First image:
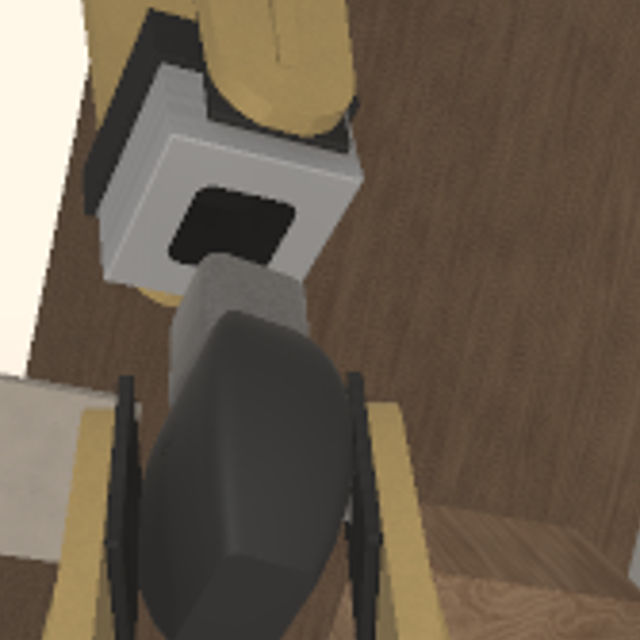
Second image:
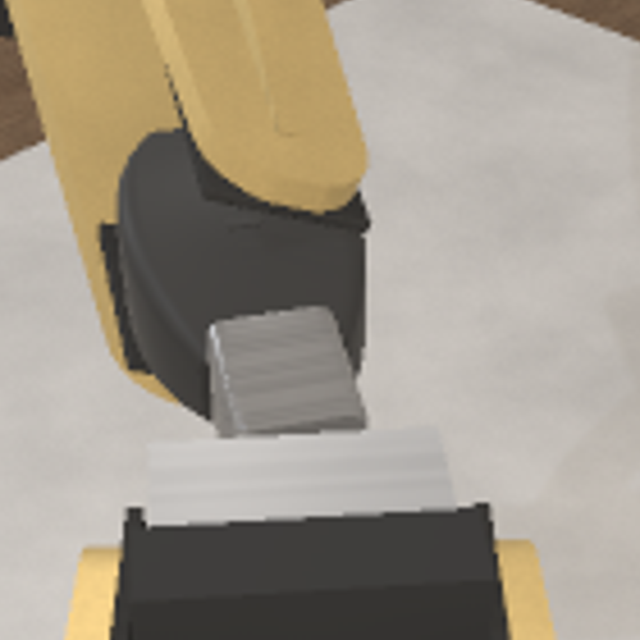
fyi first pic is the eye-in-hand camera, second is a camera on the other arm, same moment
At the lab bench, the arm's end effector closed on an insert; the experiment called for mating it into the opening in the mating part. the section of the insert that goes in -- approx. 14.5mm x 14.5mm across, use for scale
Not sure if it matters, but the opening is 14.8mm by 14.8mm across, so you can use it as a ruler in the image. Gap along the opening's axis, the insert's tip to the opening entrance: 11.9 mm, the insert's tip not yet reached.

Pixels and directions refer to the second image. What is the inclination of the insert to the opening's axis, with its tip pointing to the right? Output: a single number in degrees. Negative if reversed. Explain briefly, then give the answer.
Tip at [302, 469]
30 mm back along its center line: [247, 282]
If it were straight, that would be at [283, 314]
The difference has a component of 31.5 px to the left
At about 8.51 px/mm, that's 31.5 / 8.51 = 3.7 mm
Its back end leans asin(3.7 / 30) = 7° that way, so its tip points to the right
So: 7

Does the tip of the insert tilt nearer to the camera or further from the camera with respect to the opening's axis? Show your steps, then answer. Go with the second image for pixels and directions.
Tip at [302, 469]
30 mm back along its center line: [247, 282]
If it were straight, that would be at [283, 314]
The difference has a component of 39.3 px nearer to the camera
At about 7.29 px/mm, that's 39.3 / 7.29 = 5.4 mm
Its back end leans asin(5.4 / 30) = 10° that way, so its tip points further from the camera
So: further

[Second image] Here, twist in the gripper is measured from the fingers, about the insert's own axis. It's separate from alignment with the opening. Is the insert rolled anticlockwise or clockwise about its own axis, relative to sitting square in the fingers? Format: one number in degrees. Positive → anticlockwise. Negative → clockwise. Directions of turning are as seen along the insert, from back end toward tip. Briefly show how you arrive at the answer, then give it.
Across its tip, its midline runs from [237, 480] to [366, 458]
Square in the fingers, that would run from [242, 461] to [360, 476]
So it's rolled about 24° clockwise
So: -24

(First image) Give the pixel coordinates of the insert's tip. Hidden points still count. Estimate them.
[237, 304]

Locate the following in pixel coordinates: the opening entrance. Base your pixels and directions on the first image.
[231, 233]

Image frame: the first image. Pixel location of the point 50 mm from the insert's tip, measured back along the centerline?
[242, 588]

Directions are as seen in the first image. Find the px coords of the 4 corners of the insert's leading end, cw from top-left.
[209, 247], [307, 282], [264, 358], [169, 327]

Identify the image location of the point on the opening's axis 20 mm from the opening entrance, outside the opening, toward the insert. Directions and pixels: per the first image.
[249, 343]

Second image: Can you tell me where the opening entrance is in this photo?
[296, 542]

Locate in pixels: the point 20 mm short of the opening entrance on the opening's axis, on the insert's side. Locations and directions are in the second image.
[282, 424]

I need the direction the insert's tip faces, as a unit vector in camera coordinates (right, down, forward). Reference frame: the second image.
[0.24, 0.75, -0.61]

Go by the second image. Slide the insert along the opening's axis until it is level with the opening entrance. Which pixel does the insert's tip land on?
[311, 542]

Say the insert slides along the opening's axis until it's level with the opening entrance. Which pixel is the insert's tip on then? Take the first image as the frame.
[227, 241]

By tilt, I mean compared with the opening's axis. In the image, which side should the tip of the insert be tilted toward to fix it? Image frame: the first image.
Left

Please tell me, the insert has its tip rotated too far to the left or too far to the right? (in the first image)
Too far to the right.

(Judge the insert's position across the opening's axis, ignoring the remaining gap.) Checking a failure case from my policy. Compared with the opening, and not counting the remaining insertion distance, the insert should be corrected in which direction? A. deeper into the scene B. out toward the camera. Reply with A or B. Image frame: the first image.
B
